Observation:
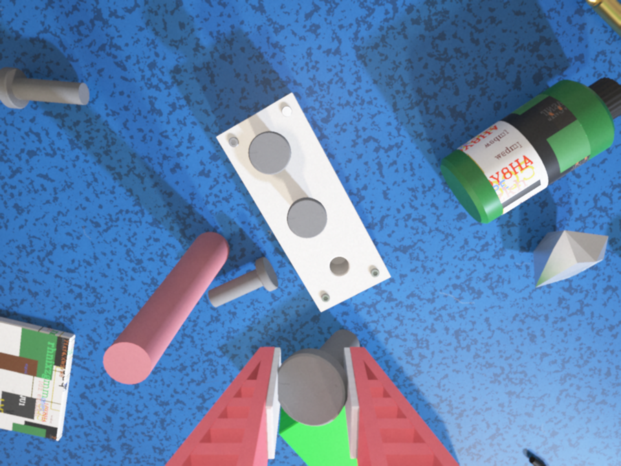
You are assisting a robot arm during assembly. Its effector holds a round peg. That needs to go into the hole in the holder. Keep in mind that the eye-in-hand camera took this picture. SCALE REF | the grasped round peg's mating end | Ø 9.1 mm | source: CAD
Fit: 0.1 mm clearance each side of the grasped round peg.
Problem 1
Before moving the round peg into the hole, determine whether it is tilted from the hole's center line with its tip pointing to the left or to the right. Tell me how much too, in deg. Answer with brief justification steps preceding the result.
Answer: Tip at (344, 344)
30 mm back along its center line: (311, 386)
If it were straight, that would be at (354, 413)
The difference has a component of 38.1 px to the left
At about 4.38 px/mm, that's 38.1 / 4.38 = 8.7 mm
Its tail end leans asin(8.7 / 30) = 17° that way, so its tip points to the right
Answer: Right, 17°
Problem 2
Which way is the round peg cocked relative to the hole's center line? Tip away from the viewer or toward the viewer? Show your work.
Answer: Tip at (344, 344)
30 mm back along its center line: (311, 386)
If it were straight, that would be at (354, 413)
The difference has a component of 26.3 px toward the viewer
At about 3.76 px/mm, that's 26.3 / 3.76 = 7.0 mm
Its tail end leans asin(7.0 / 30) = 13° that way, so its tip points away from the viewer
Answer: Away
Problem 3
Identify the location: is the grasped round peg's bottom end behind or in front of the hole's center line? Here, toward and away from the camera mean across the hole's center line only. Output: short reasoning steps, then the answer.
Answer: Tip at (344, 344), hole at (339, 266)
Gap along the axis ≈ 74.4 mm
Pushed straight in, it lands at (332, 260)
Its miss has a component of 6.5 px toward the viewer
Scale that way ≈ 2.04 px/mm
Offset = 6.5 / 2.04 = 3.2 mm
Answer: In front
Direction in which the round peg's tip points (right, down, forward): [0.32, -0.08, 0.94]
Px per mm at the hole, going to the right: 2.2
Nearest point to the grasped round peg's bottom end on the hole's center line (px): (354, 352)
